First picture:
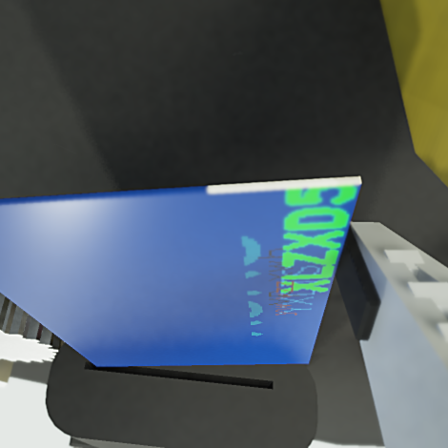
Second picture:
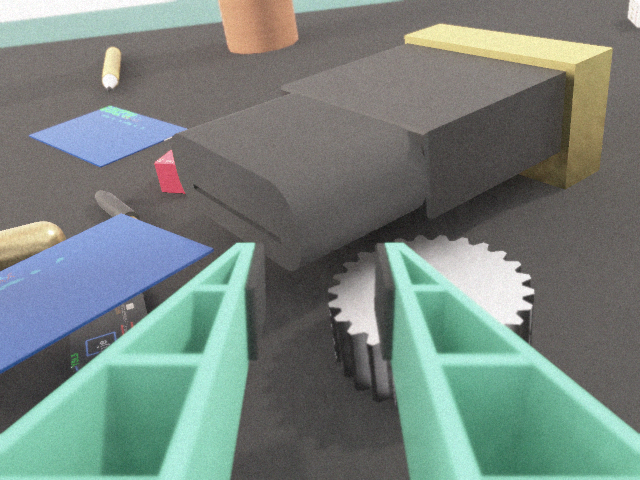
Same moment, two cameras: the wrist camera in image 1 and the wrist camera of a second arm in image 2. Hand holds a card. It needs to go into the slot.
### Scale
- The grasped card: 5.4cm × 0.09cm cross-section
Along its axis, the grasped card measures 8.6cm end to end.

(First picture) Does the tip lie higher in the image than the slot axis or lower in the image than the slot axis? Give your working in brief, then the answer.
Tip at x=200, y=363, slot at x=178, y=375
Gap along the axis ≈ 21.7 mm
Pushed straight in, it lands at x=197, y=378
Its miss has a component of 3.5 px toward the bottom of the picture
Scale that way ≈ 3.6 px/mm
Offset = 3.5 / 3.6 = 1.0 mm
Answer: lower

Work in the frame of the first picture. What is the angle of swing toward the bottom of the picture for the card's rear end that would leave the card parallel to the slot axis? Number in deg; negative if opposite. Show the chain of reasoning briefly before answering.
Tip at x=200, y=363
50 mm back along its center line: x=167, y=298
If it were straight, that would be at x=209, y=304
The difference has a component of 6.4 px toward the top of the picture
At about 5.7 px/mm, that's 6.4 / 5.7 = 1.1 mm
Its rear end leans asin(1.1 / 50) = 1° that way, so its tip points toward the bottom of the picture
Answer: 1

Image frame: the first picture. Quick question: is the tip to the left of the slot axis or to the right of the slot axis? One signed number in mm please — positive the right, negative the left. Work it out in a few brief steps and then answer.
Tip at x=200, y=363, slot at x=178, y=375
Gap along the axis ≈ 21.7 mm
Pushed straight in, it lands at x=197, y=378
Its miss has a component of 19.5 px to the right
Scale that way ≈ 3.43 px/mm
Offset = 19.5 / 3.43 = 5.7 mm
Answer: 5.7

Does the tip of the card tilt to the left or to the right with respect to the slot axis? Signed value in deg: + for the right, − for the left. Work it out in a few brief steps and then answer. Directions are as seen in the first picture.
Tip at x=200, y=363
50 mm back along its center line: x=167, y=298
If it were straight, that would be at x=209, y=304
The difference has a component of 41.9 px to the left
At about 5.83 px/mm, that's 41.9 / 5.83 = 7.2 mm
Its rear end leans asin(7.2 / 50) = 8° that way, so its tip points to the right
Answer: 8

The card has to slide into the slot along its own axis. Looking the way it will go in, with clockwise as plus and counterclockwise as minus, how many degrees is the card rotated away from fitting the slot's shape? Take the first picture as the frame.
-5°

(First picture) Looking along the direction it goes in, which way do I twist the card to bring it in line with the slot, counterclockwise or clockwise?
Twist it 5° clockwise.
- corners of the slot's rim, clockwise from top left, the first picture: x=86, y=361, x=272, y=381, x=272, y=389, x=84, y=369
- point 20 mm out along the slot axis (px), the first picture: x=177, y=360
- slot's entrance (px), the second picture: x=233, y=211
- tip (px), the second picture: x=163, y=230
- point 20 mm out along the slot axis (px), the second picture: x=177, y=235
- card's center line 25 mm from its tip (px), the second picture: x=91, y=268
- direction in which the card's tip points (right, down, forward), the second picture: [0.70, -0.44, 0.56]
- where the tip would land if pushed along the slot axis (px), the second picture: x=224, y=204

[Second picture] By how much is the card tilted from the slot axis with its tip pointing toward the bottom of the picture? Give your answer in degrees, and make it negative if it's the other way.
-4

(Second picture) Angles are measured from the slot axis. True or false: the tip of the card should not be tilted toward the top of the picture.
True
